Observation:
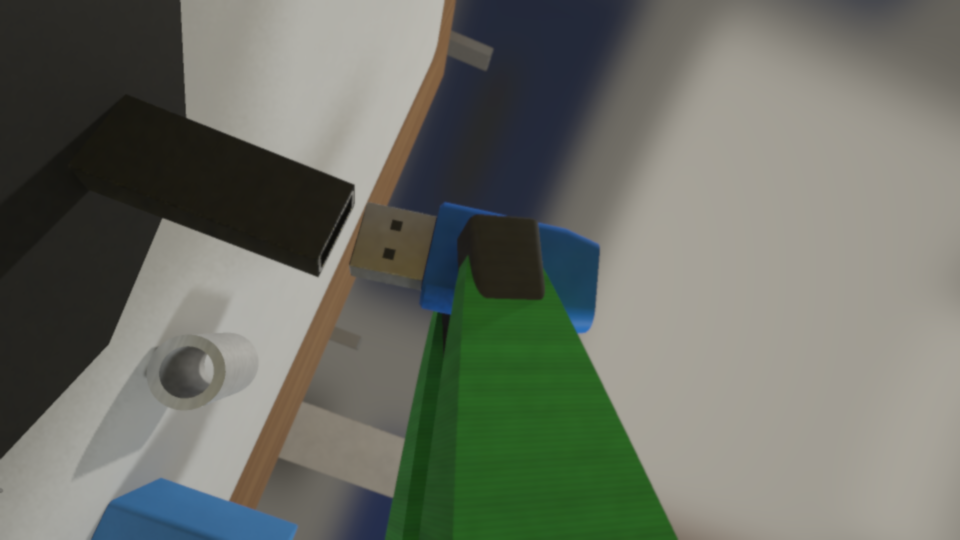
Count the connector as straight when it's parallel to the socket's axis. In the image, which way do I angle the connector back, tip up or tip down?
Tip up
